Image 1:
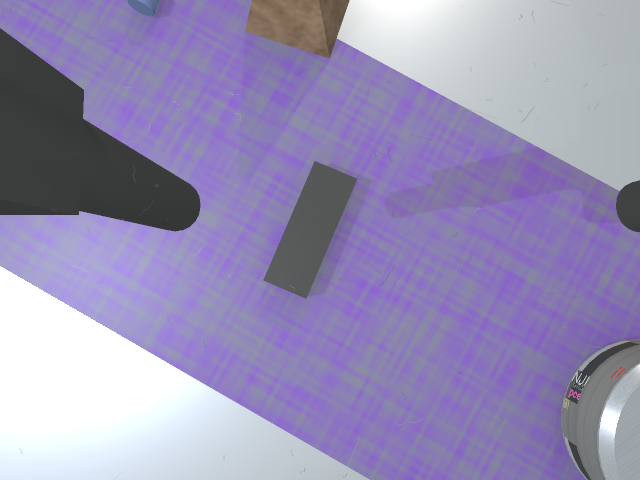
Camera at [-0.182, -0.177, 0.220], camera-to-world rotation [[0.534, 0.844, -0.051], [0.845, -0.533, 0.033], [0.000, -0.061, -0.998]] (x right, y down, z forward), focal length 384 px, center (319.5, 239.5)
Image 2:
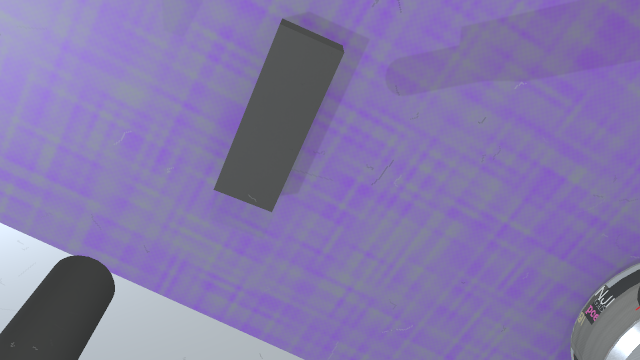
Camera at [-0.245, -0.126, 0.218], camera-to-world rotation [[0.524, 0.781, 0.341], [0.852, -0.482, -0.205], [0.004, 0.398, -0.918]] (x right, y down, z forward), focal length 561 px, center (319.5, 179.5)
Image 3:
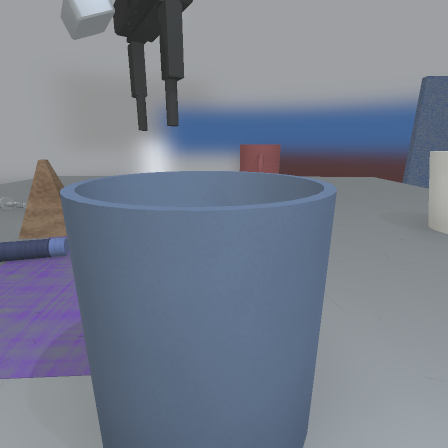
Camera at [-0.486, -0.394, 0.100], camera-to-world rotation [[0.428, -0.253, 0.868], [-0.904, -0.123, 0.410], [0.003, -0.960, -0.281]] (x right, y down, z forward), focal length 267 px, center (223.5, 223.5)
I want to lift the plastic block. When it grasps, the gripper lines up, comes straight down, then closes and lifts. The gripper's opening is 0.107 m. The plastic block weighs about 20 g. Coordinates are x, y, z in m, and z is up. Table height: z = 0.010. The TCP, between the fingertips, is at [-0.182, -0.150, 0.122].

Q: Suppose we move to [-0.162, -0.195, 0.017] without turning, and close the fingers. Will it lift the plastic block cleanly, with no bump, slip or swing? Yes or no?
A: No

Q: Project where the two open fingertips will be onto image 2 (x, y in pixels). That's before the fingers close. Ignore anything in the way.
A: [146, 221] and [410, 224]

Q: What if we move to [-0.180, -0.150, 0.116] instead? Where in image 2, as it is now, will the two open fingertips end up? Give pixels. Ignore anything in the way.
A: [131, 277] and [628, 282]

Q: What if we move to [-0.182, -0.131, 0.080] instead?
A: [221, 162] and [623, 167]

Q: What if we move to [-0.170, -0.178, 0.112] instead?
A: [68, 348] and [517, 352]
